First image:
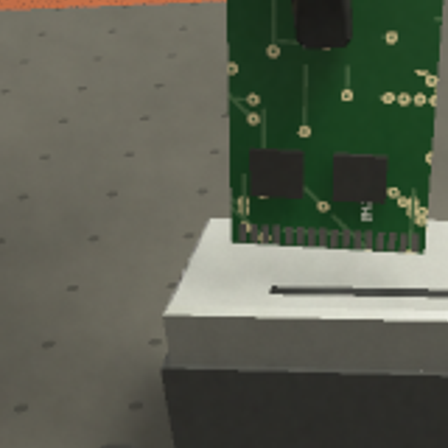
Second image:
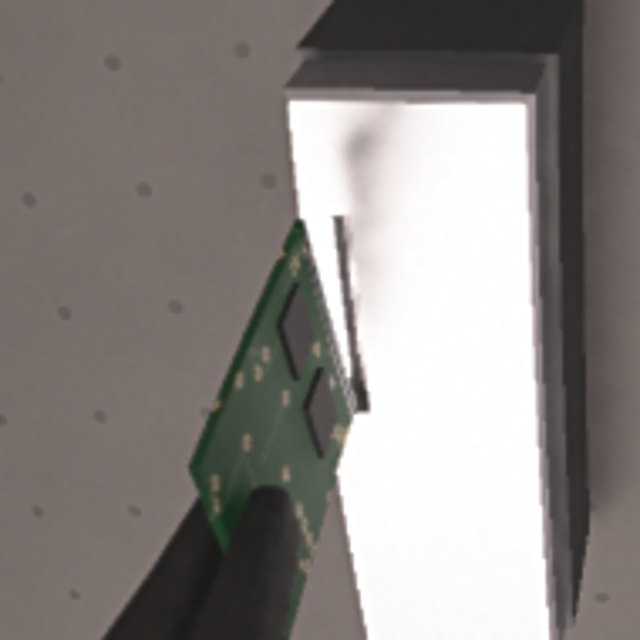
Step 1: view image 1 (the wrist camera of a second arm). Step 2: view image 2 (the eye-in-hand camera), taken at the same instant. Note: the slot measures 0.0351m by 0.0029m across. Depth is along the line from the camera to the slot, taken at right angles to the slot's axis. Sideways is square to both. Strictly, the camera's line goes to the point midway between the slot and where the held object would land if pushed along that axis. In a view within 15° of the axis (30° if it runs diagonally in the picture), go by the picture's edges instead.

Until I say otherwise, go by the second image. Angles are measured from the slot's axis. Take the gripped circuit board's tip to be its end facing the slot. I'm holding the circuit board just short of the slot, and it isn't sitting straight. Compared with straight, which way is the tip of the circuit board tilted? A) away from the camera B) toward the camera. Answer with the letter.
B

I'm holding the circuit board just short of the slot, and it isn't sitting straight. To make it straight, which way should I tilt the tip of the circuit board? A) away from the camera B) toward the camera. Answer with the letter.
A

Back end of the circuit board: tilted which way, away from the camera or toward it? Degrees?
Away from the camera, 5°

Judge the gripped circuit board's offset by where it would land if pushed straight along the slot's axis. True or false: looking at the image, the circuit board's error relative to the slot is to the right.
False

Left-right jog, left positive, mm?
-3.2 mm

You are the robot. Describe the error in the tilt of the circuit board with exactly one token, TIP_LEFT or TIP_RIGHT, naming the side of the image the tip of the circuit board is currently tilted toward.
TIP_LEFT

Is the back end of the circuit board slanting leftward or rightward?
It slants rightward.

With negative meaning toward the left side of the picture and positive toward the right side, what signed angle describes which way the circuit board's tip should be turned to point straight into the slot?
+3°

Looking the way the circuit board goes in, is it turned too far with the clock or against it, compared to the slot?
Against it

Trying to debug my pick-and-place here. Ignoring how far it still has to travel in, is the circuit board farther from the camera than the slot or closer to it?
Closer

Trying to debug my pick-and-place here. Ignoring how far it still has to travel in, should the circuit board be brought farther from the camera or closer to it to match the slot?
Farther
